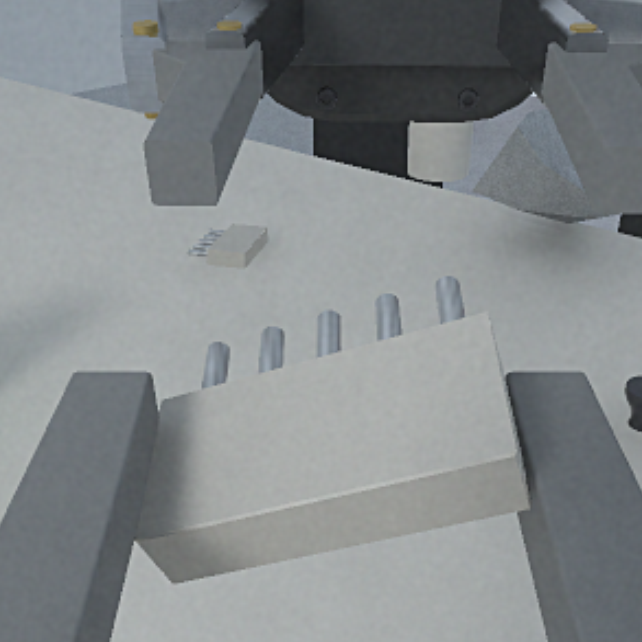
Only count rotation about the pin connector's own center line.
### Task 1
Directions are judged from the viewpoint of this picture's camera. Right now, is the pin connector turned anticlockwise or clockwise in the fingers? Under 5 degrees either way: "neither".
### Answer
anticlockwise
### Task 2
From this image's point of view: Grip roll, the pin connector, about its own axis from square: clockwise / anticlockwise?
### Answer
anticlockwise
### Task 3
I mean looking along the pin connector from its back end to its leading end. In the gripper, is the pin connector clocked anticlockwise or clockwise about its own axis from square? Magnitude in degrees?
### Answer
19.6 degrees anticlockwise
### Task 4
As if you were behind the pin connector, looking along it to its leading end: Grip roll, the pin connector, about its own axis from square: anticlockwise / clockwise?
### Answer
anticlockwise
